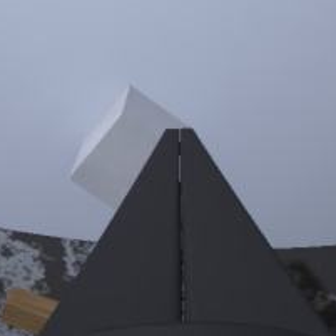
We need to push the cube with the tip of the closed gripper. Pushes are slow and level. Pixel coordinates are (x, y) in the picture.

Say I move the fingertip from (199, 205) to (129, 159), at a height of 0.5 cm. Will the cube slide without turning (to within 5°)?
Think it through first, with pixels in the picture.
In the picture, it goes mostly left.
The center of mass is at (135, 153). Projected to the push's height, it's at (138, 140).
The push's line passes below the center of mass.
Pushing left, below the center of mass, turns it clockwise.
Answer: No.
